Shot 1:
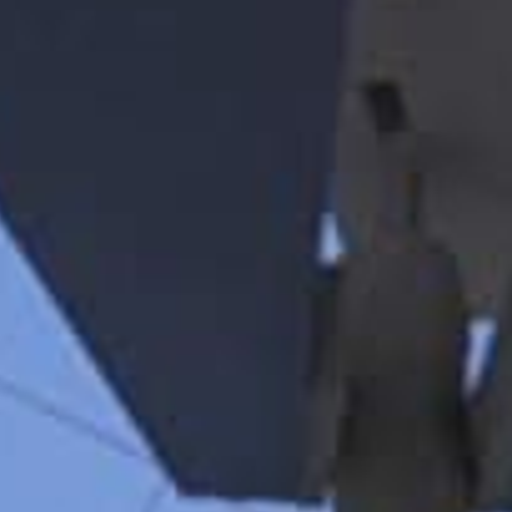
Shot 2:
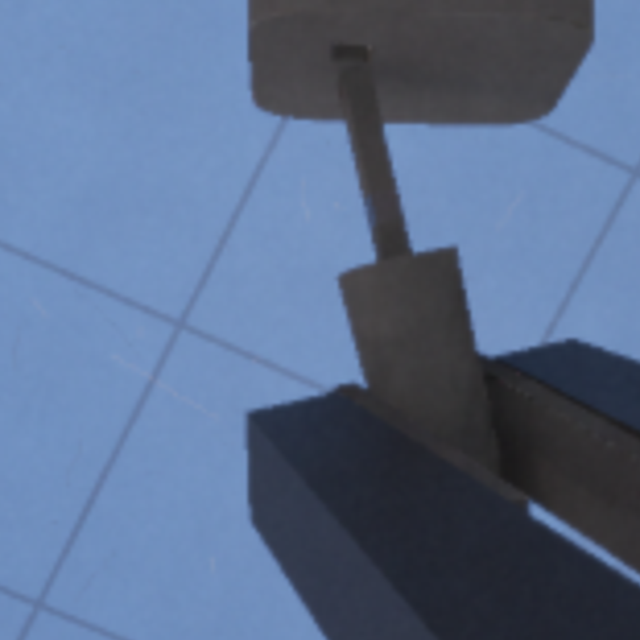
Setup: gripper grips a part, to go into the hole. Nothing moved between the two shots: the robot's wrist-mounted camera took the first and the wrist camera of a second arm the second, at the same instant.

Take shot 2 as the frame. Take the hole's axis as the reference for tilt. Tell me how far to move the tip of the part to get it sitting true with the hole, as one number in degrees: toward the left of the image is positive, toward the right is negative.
-14°
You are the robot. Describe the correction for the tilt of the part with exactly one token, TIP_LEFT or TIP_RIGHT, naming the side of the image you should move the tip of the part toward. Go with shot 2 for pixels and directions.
TIP_RIGHT
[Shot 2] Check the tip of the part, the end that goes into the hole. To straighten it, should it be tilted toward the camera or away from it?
Away from it
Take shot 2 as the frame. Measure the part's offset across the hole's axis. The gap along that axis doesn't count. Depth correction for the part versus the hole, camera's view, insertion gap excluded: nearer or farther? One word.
nearer
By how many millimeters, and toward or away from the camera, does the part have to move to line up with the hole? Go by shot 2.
3.2 mm toward the camera.
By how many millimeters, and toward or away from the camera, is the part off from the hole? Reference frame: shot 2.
3.2 mm away from the camera.
